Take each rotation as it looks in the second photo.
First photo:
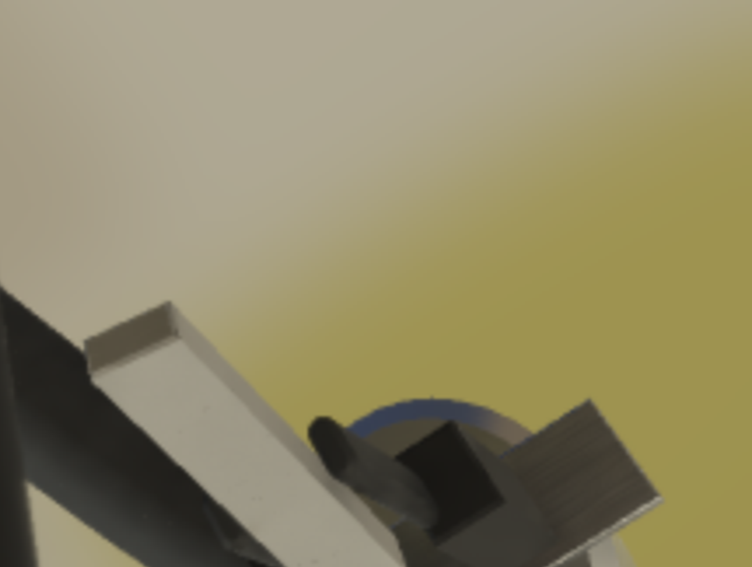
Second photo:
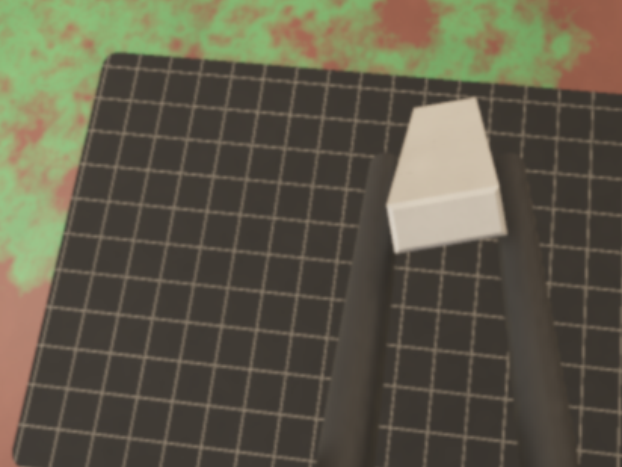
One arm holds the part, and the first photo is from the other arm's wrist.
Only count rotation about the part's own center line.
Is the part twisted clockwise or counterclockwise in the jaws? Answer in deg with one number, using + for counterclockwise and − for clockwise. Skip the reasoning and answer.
10

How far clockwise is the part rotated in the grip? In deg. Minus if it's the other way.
-10

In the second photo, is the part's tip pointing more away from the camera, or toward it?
Away
